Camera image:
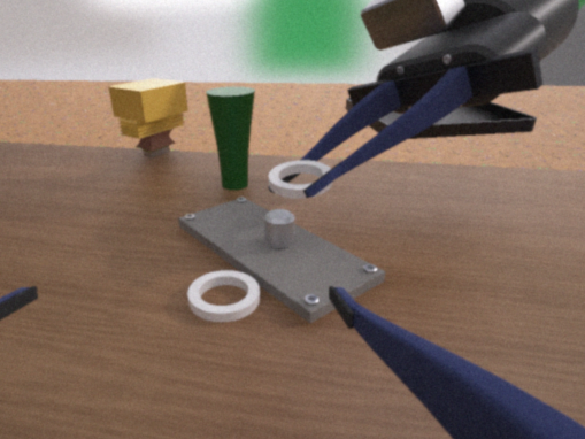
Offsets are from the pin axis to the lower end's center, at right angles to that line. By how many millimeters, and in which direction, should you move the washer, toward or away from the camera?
11.1 mm toward the camera

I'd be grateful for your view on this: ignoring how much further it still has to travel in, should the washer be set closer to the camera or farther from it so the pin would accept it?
closer

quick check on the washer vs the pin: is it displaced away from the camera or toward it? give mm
away from the camera, 11.1 mm

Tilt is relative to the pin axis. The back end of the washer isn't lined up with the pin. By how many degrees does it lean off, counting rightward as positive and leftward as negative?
-3°

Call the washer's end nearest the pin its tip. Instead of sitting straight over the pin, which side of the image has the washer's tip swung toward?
Right

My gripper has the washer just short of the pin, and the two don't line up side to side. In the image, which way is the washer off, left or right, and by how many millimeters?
Right, 11.0 mm

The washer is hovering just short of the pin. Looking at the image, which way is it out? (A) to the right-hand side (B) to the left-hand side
A

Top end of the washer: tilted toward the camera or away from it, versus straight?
Toward
